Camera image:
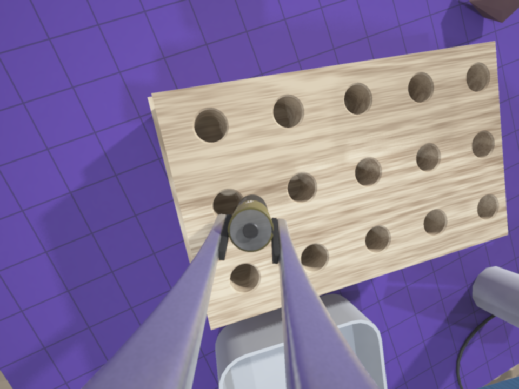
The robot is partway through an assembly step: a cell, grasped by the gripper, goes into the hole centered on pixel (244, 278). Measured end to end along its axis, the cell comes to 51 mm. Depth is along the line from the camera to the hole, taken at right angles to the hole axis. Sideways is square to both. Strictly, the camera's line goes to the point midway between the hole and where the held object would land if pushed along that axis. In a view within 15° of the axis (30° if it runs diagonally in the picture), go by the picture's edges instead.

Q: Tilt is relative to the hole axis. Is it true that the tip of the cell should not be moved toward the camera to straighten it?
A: No

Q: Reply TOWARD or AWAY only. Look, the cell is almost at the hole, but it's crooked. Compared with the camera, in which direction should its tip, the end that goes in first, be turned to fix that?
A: TOWARD

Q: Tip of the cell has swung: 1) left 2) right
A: 2

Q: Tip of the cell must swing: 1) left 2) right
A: 1

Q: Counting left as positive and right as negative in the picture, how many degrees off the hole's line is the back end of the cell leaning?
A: 9°

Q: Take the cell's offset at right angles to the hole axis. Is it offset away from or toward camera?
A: Toward

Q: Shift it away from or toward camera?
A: Away

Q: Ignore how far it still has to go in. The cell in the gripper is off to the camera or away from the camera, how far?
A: To the camera, 36 mm.

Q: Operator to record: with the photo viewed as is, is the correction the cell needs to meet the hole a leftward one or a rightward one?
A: Leftward

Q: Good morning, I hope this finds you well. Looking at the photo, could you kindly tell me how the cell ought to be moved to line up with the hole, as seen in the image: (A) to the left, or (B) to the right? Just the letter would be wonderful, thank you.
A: A

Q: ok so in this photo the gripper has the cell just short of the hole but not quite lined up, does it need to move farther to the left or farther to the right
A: farther to the left
